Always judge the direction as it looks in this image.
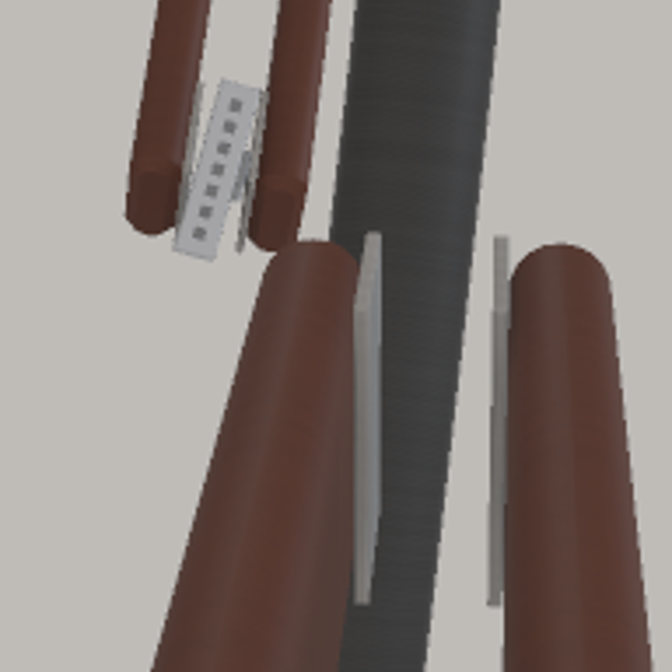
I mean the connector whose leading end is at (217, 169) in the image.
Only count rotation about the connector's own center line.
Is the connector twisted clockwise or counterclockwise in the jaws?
clockwise
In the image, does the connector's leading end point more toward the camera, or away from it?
toward
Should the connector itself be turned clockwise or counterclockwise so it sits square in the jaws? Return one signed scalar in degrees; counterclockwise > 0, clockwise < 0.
7
